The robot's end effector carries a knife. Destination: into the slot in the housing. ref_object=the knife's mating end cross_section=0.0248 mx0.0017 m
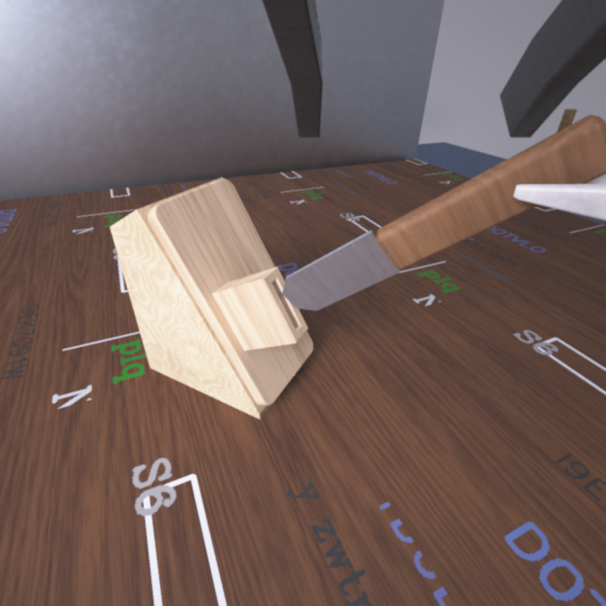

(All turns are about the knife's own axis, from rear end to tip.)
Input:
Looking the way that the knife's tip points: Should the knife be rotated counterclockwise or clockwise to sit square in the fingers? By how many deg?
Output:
Clockwise, 8 deg

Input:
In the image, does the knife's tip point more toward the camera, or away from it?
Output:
Away

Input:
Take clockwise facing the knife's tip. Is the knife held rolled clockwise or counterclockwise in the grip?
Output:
Clockwise

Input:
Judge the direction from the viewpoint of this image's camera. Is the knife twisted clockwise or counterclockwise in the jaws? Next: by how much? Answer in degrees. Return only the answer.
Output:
Counterclockwise, 8 deg

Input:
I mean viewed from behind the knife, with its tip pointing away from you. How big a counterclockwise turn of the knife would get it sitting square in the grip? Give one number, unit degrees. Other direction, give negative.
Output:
-8
